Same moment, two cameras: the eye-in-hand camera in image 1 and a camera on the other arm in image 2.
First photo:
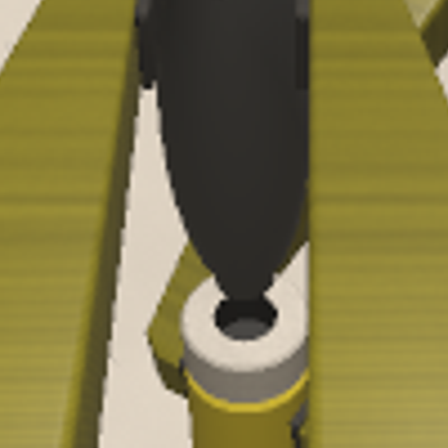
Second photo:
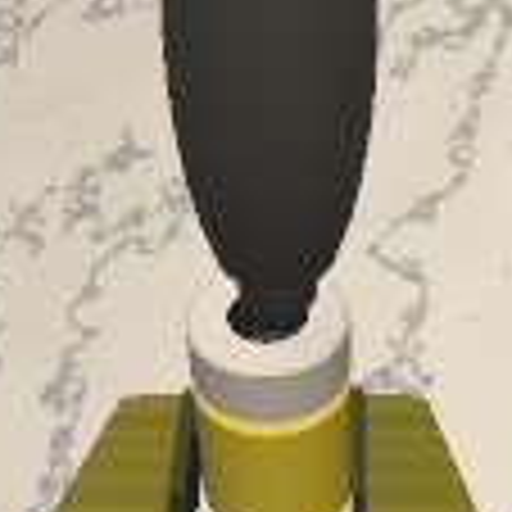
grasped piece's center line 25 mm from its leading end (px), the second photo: (270, 44)
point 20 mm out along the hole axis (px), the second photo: (255, 125)
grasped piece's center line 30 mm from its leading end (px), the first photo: (233, 68)
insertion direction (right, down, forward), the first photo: [0.01, 0.78, 0.63]
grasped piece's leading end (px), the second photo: (277, 295)
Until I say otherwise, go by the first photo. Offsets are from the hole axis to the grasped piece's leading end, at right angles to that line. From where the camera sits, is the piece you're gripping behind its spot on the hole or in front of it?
Behind
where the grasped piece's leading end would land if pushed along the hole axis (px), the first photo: (246, 301)
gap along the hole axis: 3.9 mm
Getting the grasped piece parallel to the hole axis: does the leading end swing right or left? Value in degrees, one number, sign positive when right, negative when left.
-0.2
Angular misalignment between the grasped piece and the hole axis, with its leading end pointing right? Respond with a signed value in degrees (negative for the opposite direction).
0.2
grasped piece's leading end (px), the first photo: (244, 278)
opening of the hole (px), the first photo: (245, 315)
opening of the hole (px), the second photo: (267, 315)
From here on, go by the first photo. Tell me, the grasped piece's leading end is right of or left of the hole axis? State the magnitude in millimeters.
right, 0.1 mm
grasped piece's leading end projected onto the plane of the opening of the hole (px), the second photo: (279, 328)
